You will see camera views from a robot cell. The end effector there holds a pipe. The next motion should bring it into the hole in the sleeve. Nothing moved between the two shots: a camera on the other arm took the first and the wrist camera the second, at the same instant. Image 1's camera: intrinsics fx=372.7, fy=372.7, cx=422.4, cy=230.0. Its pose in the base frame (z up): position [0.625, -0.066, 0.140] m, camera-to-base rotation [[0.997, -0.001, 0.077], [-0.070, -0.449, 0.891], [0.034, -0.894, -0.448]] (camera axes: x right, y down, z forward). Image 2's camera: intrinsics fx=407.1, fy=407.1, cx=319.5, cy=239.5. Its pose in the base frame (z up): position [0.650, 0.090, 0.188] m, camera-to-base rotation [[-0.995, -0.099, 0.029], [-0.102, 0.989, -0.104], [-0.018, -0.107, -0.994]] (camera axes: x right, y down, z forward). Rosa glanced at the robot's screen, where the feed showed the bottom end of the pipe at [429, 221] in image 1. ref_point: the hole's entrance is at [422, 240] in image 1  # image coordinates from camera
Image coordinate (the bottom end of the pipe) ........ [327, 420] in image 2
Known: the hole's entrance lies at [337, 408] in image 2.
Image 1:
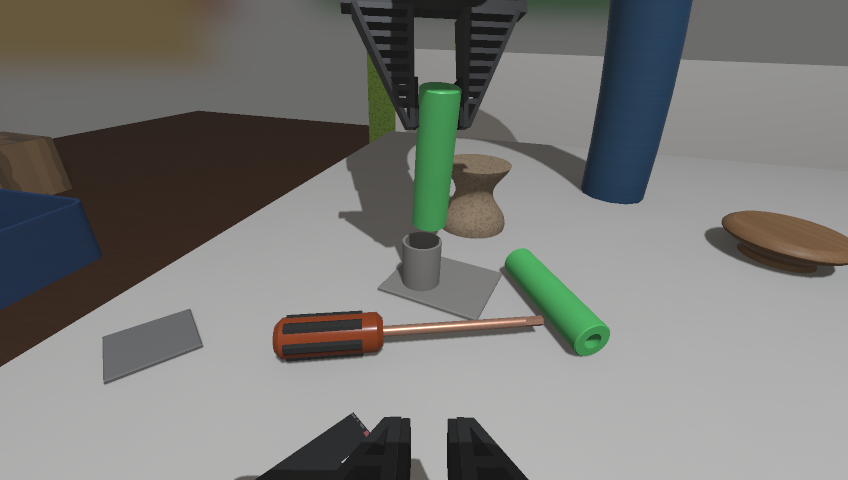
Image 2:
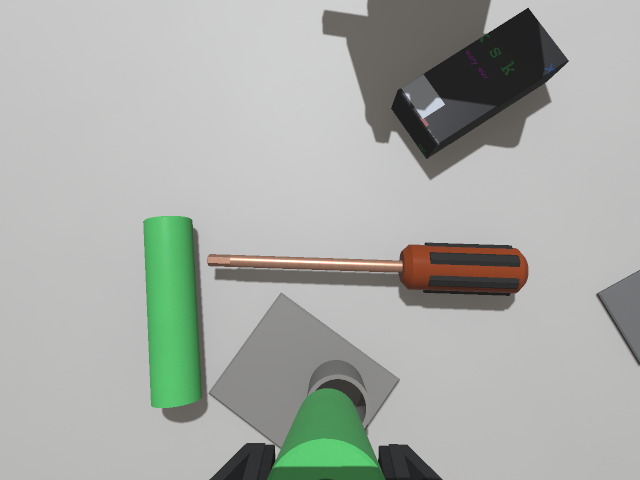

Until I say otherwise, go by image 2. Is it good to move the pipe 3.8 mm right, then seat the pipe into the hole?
No. Tilt the pipe's rear end 8° to the far side, pivoting on its tip. Then make that move, and push it straight in.
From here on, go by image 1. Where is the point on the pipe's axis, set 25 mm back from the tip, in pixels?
[432, 184]
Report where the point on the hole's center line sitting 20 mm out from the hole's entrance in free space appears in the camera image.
[423, 210]
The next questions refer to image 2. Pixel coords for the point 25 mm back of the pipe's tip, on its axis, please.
[327, 436]
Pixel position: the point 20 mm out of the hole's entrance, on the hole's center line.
[339, 427]
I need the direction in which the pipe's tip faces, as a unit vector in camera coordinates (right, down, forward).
[0.02, 0.25, 0.97]
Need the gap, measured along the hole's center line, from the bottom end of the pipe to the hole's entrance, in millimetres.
12.7
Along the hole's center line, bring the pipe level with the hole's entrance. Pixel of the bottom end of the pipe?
[327, 408]
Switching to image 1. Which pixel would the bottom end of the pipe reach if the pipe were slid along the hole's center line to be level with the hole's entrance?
[428, 240]
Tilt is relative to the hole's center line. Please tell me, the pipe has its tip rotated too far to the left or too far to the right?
Too far to the left.
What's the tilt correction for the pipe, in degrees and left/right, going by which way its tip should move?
2° right
